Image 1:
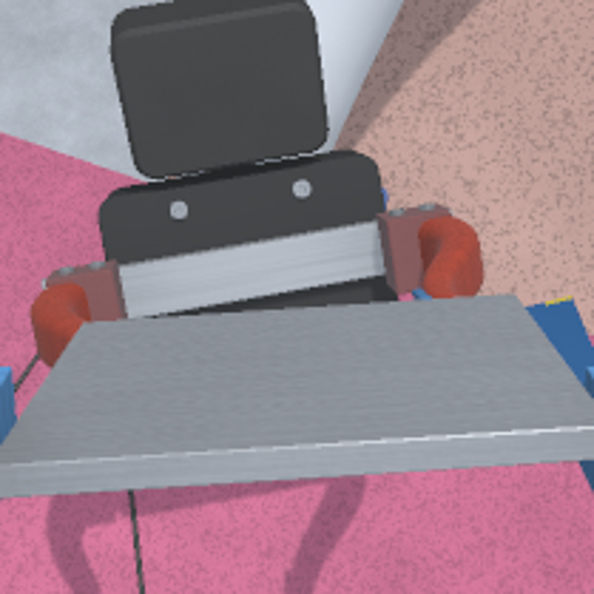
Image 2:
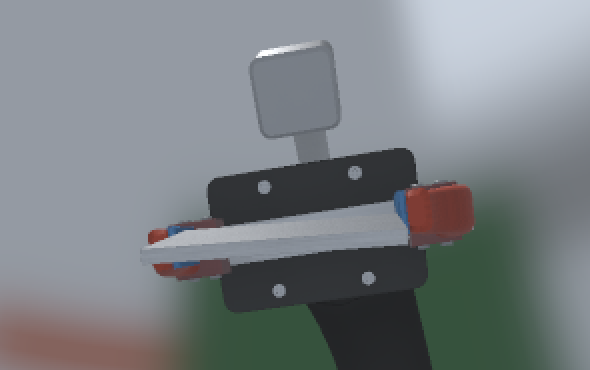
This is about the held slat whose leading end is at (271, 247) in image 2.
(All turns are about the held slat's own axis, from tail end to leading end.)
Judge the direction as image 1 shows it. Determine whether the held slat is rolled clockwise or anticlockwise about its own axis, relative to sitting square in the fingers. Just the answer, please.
Anticlockwise
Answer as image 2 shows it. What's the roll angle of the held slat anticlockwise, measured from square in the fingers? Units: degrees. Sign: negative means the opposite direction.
-4
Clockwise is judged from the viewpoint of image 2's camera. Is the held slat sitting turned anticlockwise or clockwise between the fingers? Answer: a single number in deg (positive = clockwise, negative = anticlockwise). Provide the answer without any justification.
+4
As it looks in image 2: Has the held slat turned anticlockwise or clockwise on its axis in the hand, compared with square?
Clockwise
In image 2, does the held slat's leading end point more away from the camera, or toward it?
Toward
